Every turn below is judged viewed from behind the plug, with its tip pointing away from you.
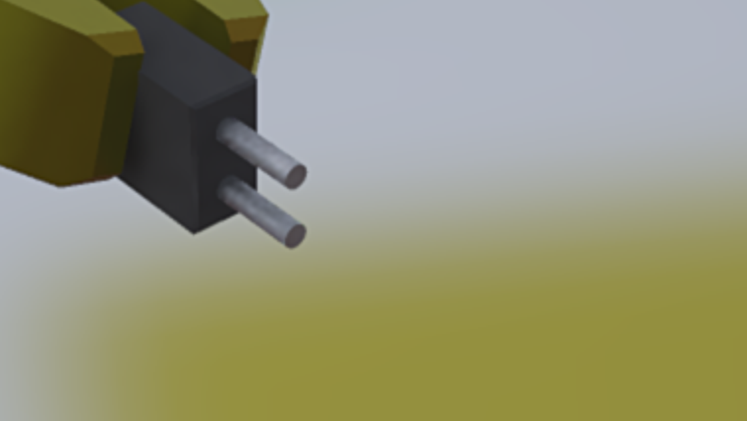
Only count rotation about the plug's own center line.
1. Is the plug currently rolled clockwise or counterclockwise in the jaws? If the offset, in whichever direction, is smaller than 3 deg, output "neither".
Clockwise
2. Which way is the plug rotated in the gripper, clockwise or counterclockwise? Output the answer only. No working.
Clockwise
